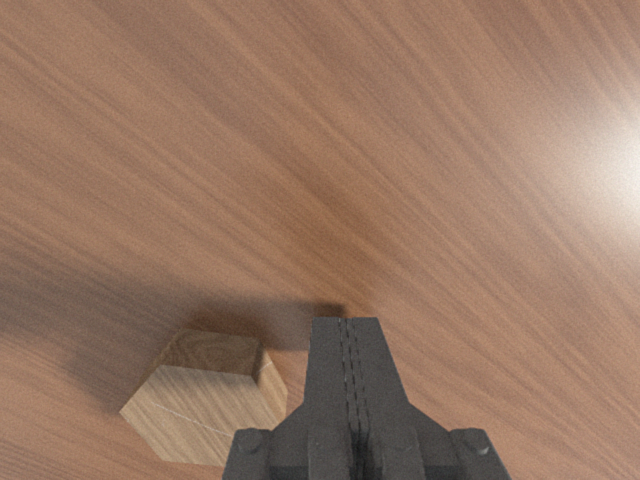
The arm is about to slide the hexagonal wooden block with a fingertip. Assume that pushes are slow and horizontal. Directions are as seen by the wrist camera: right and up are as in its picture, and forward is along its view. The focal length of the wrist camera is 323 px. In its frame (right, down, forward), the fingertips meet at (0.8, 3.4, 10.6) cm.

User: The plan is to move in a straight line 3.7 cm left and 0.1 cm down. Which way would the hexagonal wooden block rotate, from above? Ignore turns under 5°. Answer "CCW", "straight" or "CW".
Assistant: CCW

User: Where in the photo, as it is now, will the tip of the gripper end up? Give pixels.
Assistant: (232, 345)

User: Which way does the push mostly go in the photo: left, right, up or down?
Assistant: left

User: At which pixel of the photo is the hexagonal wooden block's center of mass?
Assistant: (210, 400)
